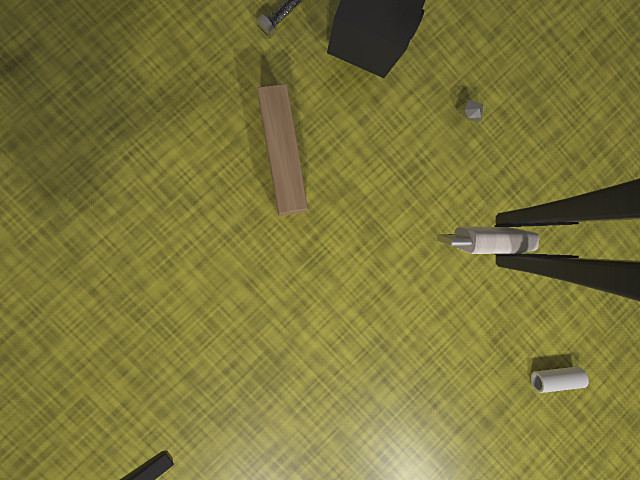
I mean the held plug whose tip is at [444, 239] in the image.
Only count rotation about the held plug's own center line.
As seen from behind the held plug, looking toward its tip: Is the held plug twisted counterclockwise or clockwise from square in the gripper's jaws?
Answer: counterclockwise

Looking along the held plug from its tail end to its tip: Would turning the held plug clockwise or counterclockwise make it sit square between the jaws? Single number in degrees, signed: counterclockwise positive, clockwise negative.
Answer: -11
